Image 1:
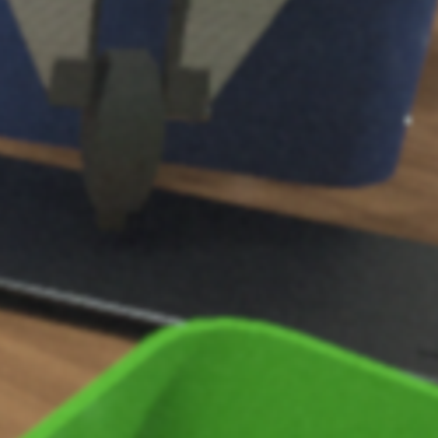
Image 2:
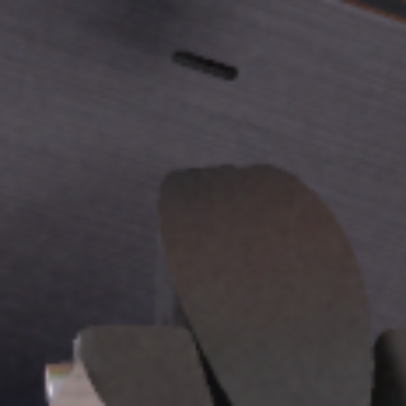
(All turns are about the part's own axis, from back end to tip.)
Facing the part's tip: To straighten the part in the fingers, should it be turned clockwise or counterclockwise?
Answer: Counterclockwise
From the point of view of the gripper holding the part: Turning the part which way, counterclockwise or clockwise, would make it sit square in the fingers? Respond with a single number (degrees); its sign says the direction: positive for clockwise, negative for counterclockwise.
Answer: 8
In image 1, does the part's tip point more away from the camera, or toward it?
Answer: Away
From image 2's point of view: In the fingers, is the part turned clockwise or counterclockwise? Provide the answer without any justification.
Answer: Counterclockwise
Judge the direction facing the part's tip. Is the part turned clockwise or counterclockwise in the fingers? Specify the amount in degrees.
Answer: 8 degrees clockwise
